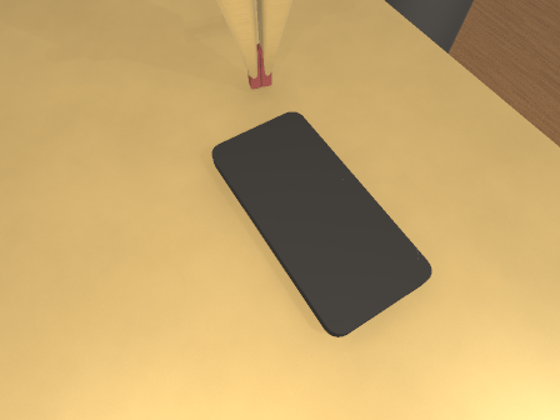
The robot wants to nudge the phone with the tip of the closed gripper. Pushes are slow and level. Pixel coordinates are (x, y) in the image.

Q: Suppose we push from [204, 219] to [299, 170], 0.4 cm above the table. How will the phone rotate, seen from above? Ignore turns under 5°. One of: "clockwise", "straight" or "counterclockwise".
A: clockwise
